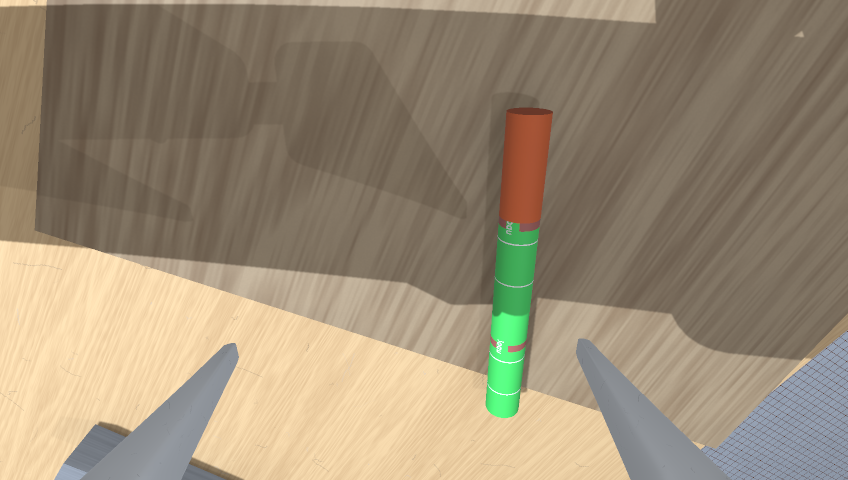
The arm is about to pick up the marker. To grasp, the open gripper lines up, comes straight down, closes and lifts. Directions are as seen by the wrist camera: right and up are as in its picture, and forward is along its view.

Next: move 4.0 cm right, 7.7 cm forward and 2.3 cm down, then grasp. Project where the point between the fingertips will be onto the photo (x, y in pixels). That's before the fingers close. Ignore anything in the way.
[498, 357]

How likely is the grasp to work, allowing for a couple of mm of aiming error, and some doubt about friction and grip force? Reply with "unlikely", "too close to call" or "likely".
likely

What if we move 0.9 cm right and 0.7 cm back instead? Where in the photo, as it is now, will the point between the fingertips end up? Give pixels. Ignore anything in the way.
[439, 354]

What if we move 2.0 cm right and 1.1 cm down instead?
[473, 385]

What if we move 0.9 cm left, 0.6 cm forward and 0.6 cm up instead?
[379, 326]

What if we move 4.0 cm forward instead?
[411, 323]

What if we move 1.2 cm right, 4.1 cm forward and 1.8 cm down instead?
[443, 369]

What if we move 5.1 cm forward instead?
[412, 318]
